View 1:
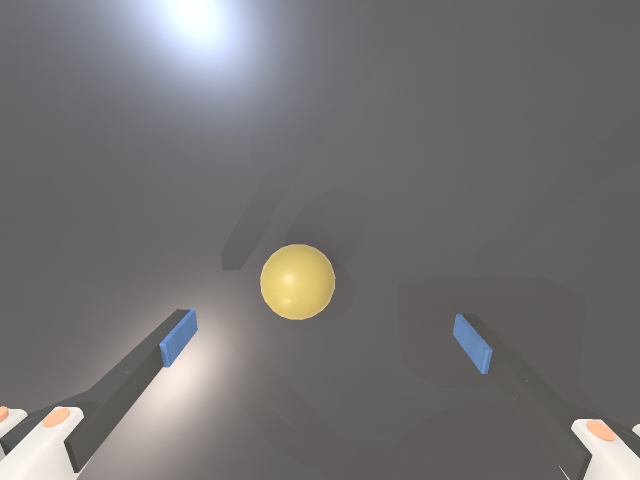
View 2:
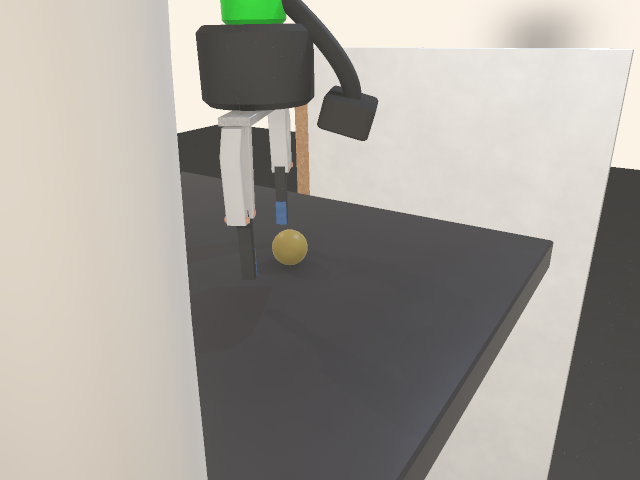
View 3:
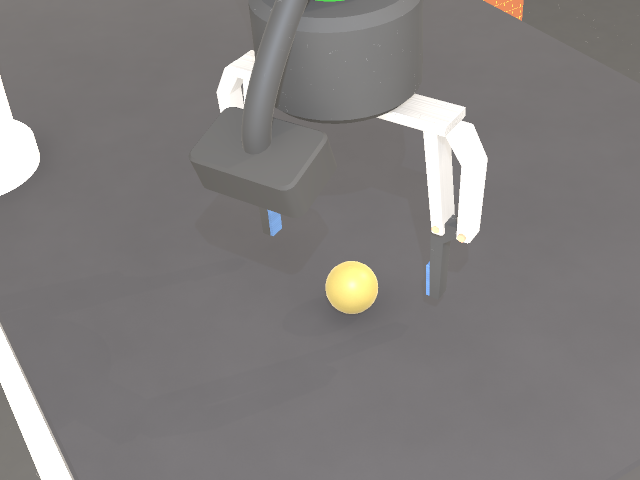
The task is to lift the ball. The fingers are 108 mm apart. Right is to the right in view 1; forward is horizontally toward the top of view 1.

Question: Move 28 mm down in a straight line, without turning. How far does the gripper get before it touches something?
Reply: About 20 mm
